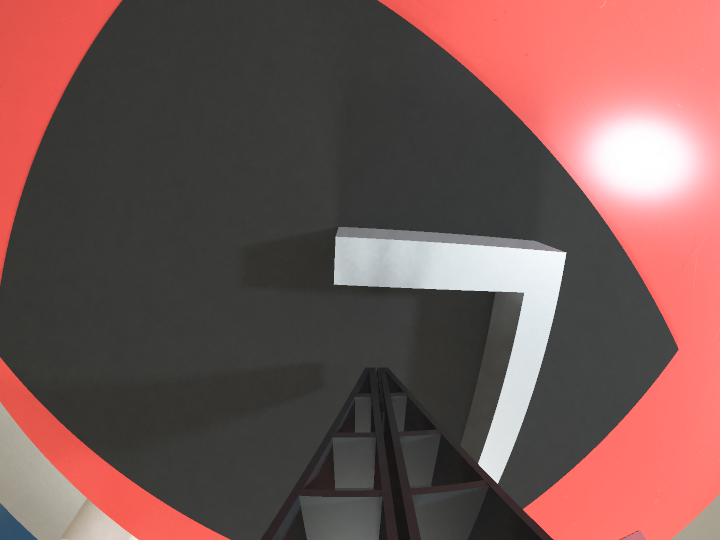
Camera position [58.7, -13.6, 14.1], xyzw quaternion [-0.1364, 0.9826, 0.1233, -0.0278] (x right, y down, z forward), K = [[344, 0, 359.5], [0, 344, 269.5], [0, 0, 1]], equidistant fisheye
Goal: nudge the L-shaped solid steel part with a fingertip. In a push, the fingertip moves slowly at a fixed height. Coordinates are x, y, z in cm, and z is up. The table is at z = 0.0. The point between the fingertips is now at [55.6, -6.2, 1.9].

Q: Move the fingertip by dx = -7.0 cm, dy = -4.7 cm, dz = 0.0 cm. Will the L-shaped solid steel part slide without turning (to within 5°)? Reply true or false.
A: true

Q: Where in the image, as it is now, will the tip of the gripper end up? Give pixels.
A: [555, 317]

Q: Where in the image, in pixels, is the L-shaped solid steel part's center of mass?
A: [483, 341]
